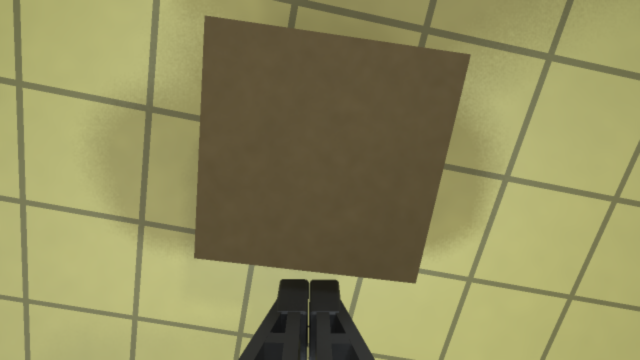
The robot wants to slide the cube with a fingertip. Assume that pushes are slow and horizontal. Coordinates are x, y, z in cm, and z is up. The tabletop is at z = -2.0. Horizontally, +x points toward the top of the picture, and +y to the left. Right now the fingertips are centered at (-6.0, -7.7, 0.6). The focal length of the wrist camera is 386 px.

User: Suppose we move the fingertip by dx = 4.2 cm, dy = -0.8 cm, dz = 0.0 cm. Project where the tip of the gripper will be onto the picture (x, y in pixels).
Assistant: (338, 159)

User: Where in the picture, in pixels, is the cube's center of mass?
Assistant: (320, 139)

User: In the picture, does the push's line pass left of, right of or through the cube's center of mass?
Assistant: Right of it

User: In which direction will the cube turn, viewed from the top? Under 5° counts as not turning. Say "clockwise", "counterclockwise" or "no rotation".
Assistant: counterclockwise
